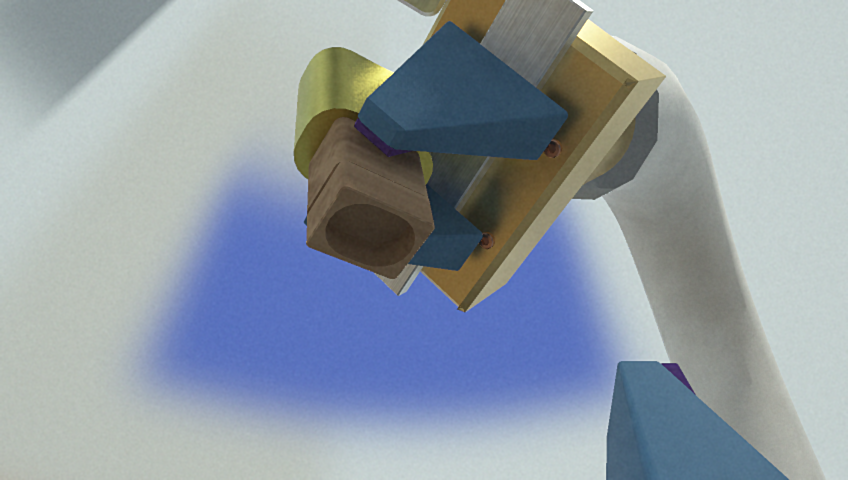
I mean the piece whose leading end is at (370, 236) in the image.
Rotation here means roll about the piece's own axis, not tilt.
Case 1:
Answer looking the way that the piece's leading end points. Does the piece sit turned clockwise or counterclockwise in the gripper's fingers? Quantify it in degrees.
4.3° counterclockwise
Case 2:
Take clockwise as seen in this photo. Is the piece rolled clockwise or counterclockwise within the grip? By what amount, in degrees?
4.3° clockwise
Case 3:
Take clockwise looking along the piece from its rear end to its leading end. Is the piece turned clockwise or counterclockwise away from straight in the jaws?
counterclockwise
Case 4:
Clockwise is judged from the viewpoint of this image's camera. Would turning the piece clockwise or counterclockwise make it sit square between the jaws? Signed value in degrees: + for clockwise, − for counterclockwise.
-4.3
